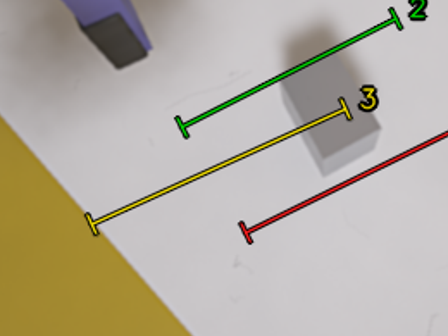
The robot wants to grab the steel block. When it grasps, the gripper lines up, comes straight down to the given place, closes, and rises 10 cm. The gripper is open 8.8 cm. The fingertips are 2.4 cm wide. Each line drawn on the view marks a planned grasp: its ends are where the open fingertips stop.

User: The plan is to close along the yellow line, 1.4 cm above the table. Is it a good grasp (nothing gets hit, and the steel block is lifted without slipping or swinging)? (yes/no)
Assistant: no
